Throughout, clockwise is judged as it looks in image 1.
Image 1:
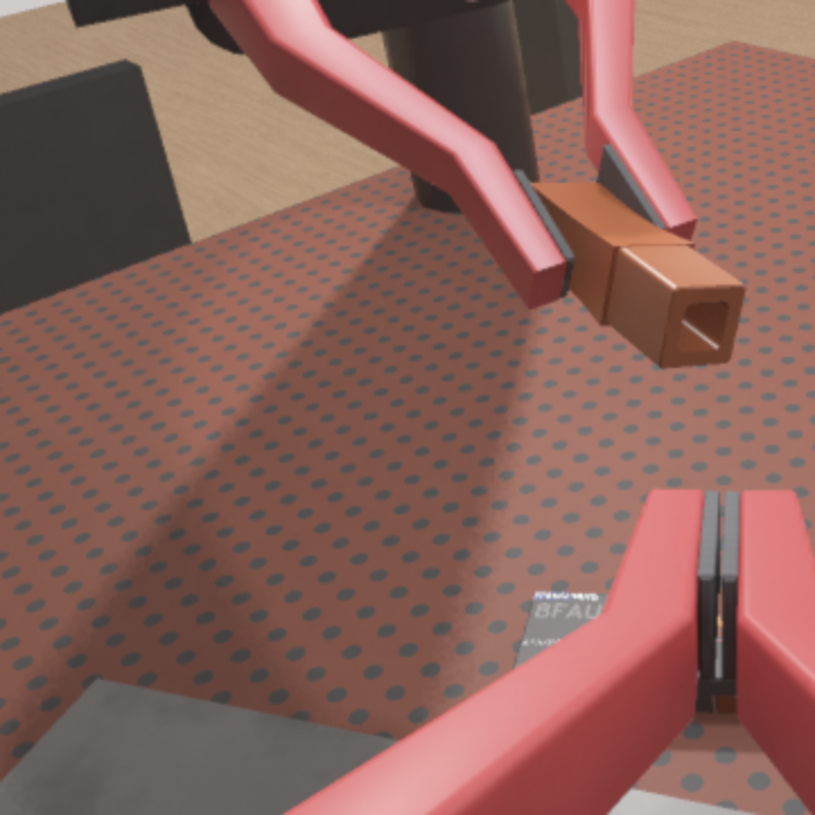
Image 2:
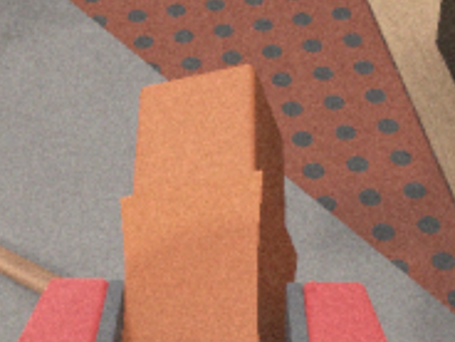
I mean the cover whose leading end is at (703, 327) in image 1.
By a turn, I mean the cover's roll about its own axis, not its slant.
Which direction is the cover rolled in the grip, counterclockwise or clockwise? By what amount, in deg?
Clockwise, 17°
